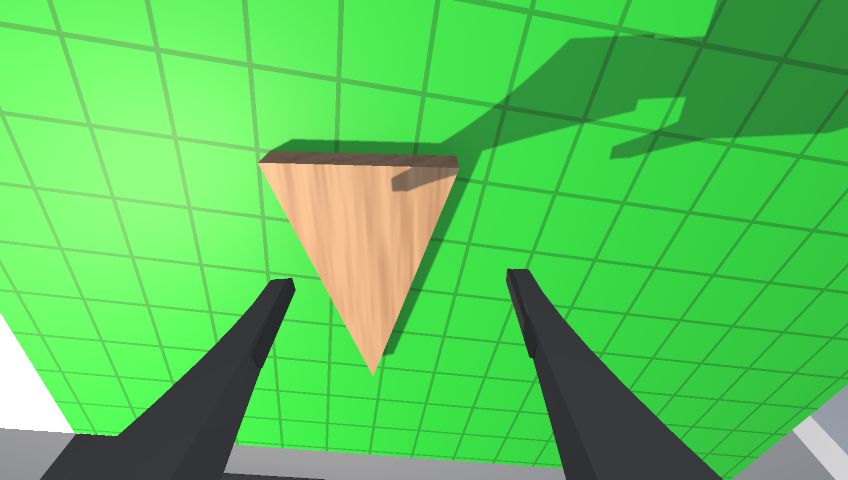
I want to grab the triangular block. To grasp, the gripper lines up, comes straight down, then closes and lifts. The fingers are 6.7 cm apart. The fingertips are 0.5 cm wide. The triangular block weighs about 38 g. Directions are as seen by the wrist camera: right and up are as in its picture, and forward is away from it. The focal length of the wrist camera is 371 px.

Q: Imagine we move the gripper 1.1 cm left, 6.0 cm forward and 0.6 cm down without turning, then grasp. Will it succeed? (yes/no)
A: yes

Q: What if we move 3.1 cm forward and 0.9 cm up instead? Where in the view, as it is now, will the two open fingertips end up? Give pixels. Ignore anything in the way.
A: (321, 251) and (489, 243)

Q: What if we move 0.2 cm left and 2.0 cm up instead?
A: (287, 219) and (499, 210)
